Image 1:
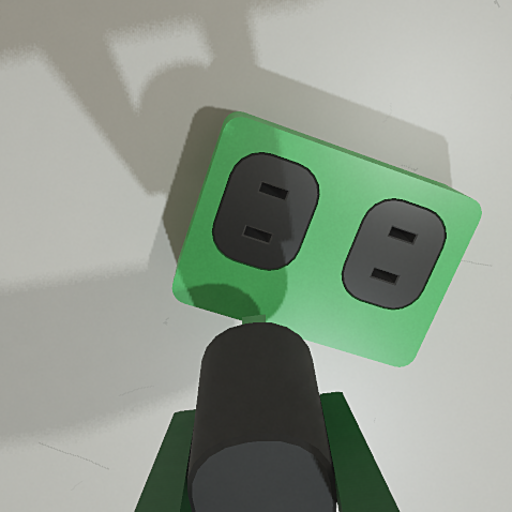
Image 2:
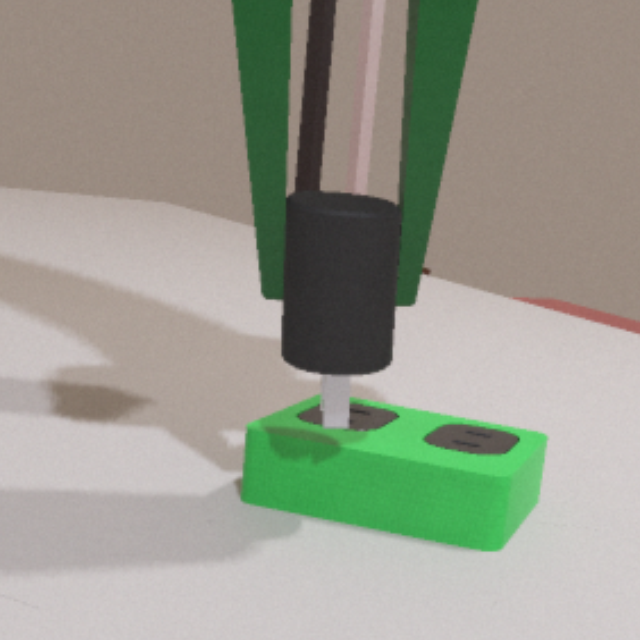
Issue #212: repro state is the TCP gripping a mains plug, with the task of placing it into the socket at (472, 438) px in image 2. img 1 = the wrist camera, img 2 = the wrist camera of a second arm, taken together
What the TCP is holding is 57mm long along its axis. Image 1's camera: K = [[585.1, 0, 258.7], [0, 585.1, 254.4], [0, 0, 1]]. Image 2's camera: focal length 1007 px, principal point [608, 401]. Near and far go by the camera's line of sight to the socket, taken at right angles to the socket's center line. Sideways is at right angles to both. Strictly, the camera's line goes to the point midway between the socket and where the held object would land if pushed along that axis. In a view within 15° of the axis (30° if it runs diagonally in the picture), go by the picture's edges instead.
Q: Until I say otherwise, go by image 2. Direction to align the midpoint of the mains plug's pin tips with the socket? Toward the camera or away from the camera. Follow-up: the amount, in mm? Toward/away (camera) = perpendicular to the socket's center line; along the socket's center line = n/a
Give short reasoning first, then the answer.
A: Image 2: tip at [334, 419], socket at [472, 438]
Image 1: tip at [257, 337], socket at [393, 255]
Let g be the gap along the axis, d the offset away from image 2's camera, and s the offset to the right in image 2
s ≈ -38.2 mm
In image 2 it looks 0.6 mm out along the axis: 0.97 g + 0.26 d + 0.02 s = 0.6
In image 1 it looks -7.7 mm out along the axis: 0.41 g - 0.65 d + 0.64 s = -7.7
Solving: g = 7.1 mm, d = -21.3 mm
=> Away, 21.3 mm
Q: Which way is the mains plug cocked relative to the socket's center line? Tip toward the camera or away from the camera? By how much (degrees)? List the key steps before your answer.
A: If it were straight, the mains plug would be seen about 75° from end-on
It's seen about 69° from end-on
Its tail end leans 75 - 69 = 6° toward the camera, so its tip points away from the camera
=> Away, 6°
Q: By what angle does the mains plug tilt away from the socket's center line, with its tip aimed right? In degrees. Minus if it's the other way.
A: 2
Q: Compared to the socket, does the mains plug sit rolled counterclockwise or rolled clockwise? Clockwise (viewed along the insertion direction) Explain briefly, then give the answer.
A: Across its tip, its midline runs from [321, 419] to [346, 419]
Matched to the socket, that would run from [322, 417] to [345, 421]
So it's rolled about 28° counterclockwise
=> Counterclockwise
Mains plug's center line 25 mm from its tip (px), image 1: [259, 393]
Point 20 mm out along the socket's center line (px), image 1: [416, 280]
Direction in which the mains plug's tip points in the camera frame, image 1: [-0.02, -0.40, 0.91]
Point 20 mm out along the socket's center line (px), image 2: [481, 372]
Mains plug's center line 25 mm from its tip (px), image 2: [338, 328]
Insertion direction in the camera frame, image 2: [-0.15, 0.97, 0.21]
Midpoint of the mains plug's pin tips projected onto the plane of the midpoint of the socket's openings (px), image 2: [331, 445]
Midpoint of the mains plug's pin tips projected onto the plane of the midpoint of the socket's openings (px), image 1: [255, 326]
